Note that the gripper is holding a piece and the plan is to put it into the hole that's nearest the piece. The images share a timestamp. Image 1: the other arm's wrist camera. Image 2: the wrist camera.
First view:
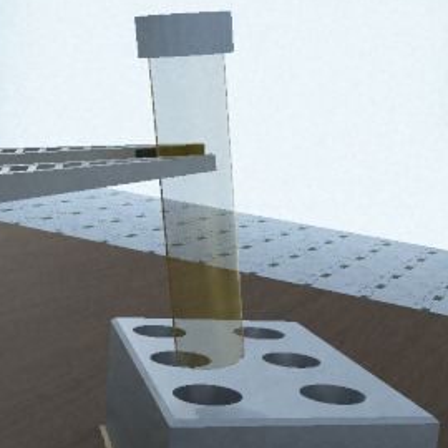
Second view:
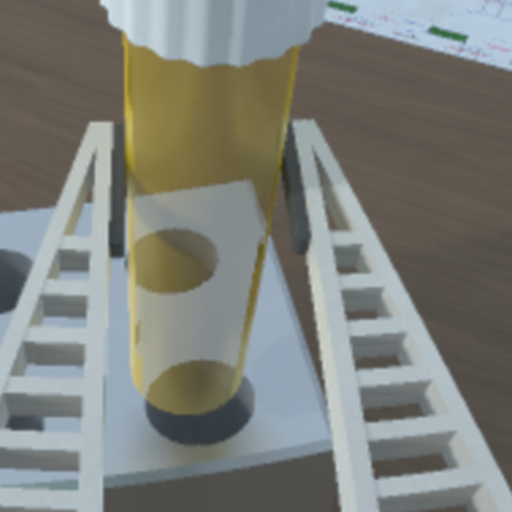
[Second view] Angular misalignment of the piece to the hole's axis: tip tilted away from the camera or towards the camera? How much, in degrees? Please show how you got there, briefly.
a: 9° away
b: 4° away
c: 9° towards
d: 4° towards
If it were straight, the piece would be seen about 37° from end-on
It's seen about 28° from end-on
Its tail end leans 37 - 28 = 9° towards the camera, so its tip points away from the camera
Answer: a
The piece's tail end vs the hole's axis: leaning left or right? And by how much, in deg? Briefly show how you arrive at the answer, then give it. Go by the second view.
Tip at [187, 368]
50 mm back along its center line: [199, 215]
If it were straight, that would be at [167, 179]
The difference has a component of 27.5 px right
At about 6.41 px/mm, that's 27.5 / 6.41 = 4.3 mm
Its tail end leans asin(4.3 / 50) = 5° that way, so its tip points left
Answer: Right, 5°
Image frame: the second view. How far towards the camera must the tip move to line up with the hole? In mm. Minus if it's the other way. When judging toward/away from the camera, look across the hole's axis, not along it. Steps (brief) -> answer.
The second view: tip at [187, 368], hole at [200, 401]
The first view: tip at [210, 358], hole at [207, 394]
Let g be the gap along the axis, d the offset away from the second view's camera, and s the offset to the right in the second view
s ≈ -1.9 mm
In the second view it looks 7.0 mm out along the axis: 0.58 g + 0.82 d + 0.01 s = 7.0
In the first view it looks 11.7 mm out along the axis: 0.96 g + 0.05 d - 0.29 s = 11.7
Solving: g = 11.6 mm, d = 0.4 mm
Answer: 0.4
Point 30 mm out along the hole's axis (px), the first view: [214, 303]
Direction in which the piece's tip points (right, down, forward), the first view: [0.06, 0.95, 0.31]
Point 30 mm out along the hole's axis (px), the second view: [191, 309]
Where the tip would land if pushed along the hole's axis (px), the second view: [190, 400]
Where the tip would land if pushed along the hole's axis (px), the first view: [207, 392]
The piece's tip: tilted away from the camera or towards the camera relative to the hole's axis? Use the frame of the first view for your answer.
Away
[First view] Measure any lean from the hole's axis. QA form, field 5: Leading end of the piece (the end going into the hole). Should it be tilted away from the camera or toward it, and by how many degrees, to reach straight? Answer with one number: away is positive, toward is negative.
-7°
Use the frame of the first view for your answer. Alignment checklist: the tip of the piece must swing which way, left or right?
left
